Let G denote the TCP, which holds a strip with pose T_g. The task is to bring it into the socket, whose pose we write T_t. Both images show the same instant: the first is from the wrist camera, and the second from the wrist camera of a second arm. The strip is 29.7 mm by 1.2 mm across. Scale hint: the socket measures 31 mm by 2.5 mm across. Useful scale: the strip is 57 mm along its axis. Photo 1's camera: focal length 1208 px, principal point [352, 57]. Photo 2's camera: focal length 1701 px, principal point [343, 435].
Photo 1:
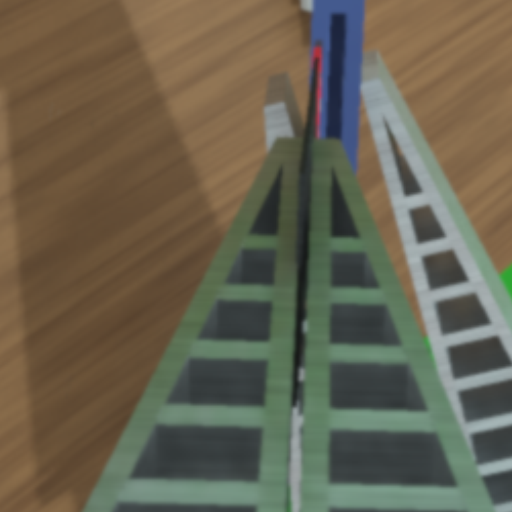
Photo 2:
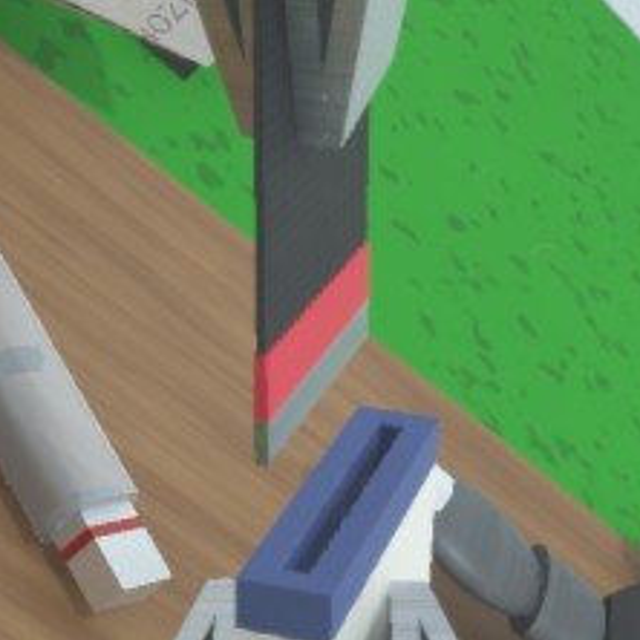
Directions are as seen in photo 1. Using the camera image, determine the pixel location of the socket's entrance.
[334, 103]

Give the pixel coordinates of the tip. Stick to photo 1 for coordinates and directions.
[315, 129]

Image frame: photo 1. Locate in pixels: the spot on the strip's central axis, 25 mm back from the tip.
[309, 188]

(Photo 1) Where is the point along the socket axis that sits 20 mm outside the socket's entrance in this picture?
[334, 143]

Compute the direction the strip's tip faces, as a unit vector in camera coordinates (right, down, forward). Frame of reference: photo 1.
[0.01, -0.28, 0.96]

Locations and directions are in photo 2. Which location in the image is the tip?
[315, 395]

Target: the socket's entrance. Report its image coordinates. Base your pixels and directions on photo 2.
[347, 490]

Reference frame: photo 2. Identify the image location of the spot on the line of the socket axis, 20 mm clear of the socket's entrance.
[355, 291]

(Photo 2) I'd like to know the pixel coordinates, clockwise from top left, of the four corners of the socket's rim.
[379, 421], [402, 425], [308, 572], [281, 567]

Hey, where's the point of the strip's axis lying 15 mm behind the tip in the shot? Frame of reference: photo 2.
[316, 238]

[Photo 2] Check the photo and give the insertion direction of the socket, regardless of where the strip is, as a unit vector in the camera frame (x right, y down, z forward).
[-0.03, 0.90, 0.44]

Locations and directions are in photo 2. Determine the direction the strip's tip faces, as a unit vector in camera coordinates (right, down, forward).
[-0.01, 0.90, 0.44]

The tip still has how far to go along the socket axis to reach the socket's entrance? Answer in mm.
9.9 mm

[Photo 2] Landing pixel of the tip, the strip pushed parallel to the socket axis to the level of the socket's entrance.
[312, 491]

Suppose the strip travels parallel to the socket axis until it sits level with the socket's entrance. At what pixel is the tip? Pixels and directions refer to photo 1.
[316, 109]

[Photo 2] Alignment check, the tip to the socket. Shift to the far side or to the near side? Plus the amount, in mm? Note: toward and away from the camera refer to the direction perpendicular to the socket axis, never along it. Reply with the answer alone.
0.4 mm to the far side

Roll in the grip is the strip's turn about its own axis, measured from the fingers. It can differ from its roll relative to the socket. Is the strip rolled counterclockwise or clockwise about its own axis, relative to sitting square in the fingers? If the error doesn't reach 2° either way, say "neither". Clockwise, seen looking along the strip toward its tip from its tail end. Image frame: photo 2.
neither

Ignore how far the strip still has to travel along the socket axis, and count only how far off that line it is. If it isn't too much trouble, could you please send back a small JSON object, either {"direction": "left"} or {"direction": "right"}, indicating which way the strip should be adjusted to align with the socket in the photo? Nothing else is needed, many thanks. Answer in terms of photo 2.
{"direction": "right"}

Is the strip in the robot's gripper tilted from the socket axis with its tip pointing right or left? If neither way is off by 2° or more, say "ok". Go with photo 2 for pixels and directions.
ok

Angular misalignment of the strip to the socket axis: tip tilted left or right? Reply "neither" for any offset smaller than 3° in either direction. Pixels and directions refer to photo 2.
neither

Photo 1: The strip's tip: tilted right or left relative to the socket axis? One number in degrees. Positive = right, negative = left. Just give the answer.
1

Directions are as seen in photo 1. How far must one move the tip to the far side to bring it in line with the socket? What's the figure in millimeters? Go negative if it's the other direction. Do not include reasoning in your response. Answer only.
-1.2

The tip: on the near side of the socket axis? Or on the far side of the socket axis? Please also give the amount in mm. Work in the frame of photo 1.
1.2 mm to the far side
